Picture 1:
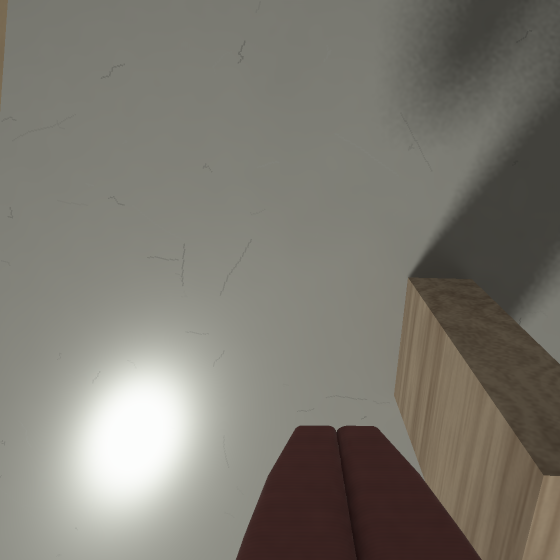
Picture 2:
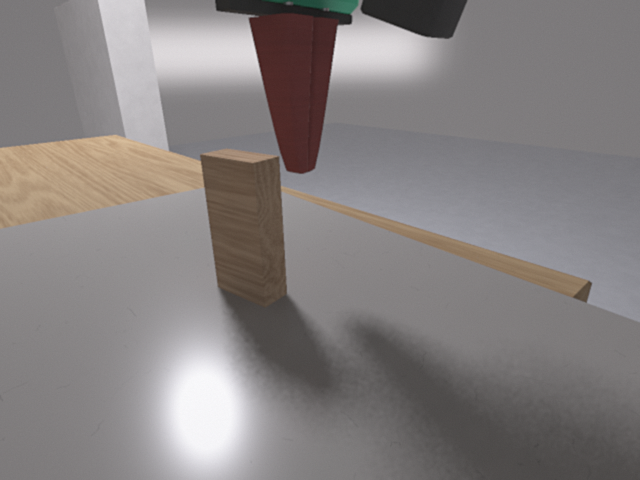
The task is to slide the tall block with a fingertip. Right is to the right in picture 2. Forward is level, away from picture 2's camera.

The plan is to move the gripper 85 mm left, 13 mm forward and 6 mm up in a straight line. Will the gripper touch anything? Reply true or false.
true
